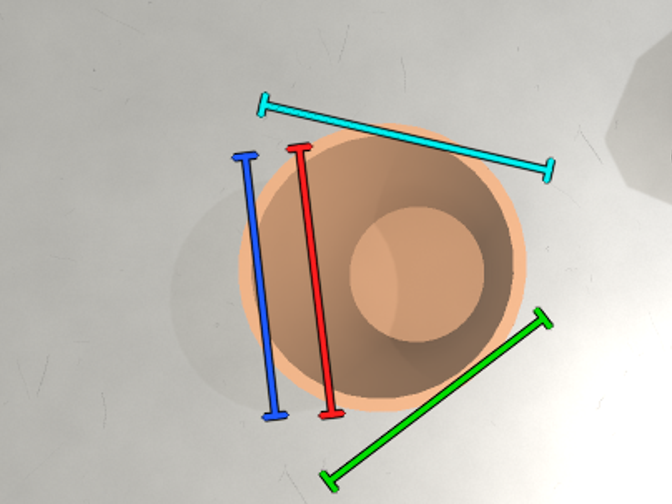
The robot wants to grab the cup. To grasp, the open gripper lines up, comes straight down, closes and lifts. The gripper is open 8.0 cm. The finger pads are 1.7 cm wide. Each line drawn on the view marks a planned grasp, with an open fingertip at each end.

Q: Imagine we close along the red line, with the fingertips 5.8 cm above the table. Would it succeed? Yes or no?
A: Yes
